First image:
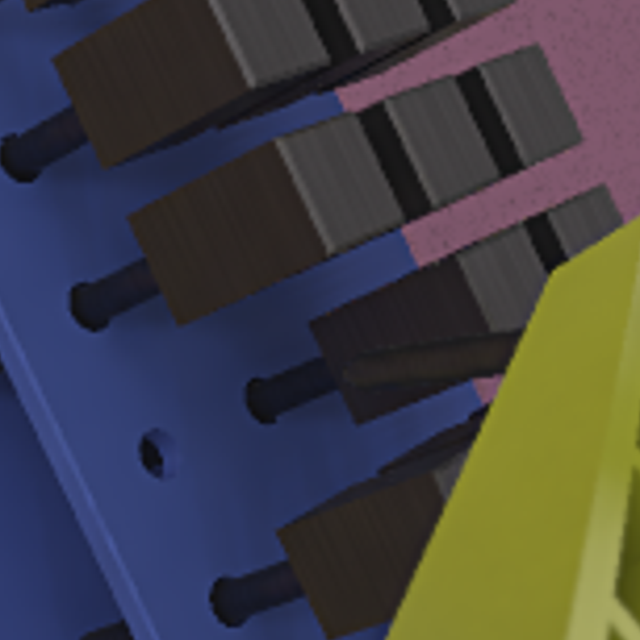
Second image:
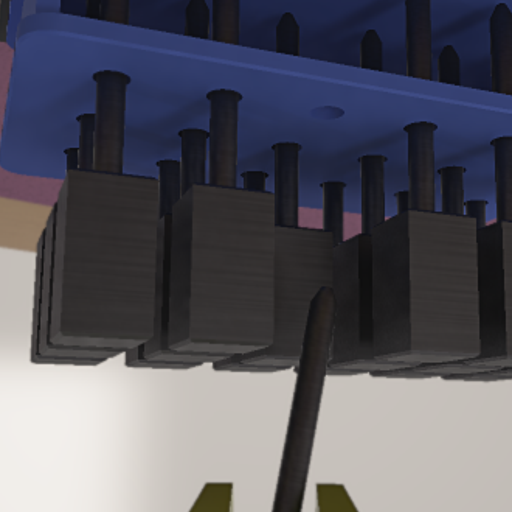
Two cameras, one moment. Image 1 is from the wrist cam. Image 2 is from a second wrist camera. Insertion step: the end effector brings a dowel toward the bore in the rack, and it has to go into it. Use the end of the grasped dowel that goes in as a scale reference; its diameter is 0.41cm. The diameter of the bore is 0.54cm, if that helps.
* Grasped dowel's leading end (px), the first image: (348, 373)
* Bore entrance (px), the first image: (160, 454)
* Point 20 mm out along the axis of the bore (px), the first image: (295, 396)
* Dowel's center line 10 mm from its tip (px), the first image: (430, 362)
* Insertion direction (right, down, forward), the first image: [-0.76, 0.34, 0.55]
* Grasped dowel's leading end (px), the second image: (326, 288)
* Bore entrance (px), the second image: (326, 113)
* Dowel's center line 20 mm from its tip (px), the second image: (302, 422)
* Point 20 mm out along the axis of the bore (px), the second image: (326, 240)
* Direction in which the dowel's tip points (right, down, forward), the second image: [0.19, -0.95, 0.26]
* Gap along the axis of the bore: 27 mm
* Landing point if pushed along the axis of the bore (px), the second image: (326, 112)
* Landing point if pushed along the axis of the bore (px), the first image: (160, 454)

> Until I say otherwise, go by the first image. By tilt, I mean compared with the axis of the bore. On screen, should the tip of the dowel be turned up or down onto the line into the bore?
down

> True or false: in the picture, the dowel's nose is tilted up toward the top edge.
True

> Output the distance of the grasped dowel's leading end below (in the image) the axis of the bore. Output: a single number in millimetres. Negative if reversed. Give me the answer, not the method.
0
